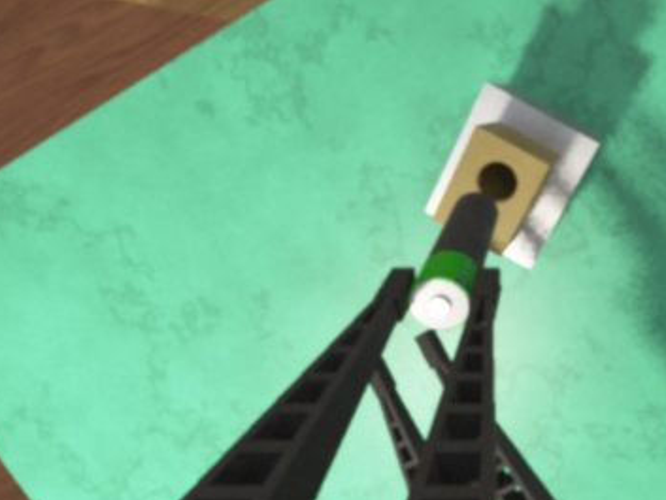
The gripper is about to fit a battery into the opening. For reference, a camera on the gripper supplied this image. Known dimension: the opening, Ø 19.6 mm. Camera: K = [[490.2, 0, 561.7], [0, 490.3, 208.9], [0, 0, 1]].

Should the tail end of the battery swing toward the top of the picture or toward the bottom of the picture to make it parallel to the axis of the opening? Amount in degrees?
11 degrees up
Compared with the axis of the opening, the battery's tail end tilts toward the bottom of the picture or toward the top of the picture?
down
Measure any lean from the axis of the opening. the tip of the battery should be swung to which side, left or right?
right
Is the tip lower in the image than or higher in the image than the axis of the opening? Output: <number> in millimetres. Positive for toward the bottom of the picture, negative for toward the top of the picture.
5.9
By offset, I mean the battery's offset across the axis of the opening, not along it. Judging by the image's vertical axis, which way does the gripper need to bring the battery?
Up
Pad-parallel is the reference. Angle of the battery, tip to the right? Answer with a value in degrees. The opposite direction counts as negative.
0
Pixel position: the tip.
(476,212)
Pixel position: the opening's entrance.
(497,181)
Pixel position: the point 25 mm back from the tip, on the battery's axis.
(465,240)
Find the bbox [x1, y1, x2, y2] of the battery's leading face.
[453, 191, 498, 232]
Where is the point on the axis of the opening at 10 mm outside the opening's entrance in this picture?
(491,185)
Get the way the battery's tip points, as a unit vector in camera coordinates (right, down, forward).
[0.00, -0.40, 0.92]
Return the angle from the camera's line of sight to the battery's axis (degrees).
26
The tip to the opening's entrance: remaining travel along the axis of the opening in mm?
Unclear from this far: about 37 to 62 mm. A closer look would settle it.
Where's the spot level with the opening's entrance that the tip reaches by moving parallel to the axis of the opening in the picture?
(500,193)
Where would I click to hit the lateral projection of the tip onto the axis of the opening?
(472,198)
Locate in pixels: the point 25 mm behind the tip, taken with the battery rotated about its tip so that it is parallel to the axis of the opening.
(455,228)
